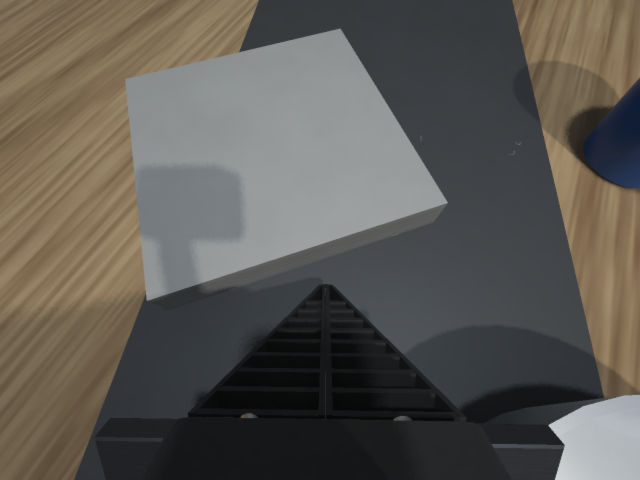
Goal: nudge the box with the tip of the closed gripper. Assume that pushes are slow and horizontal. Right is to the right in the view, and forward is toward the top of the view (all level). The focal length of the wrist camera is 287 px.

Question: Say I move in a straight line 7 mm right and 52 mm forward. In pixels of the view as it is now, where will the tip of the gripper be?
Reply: [337, 208]

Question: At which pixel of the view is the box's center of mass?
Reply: [269, 146]

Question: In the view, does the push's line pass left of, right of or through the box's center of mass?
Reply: Right of it

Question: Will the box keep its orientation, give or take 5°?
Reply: No.
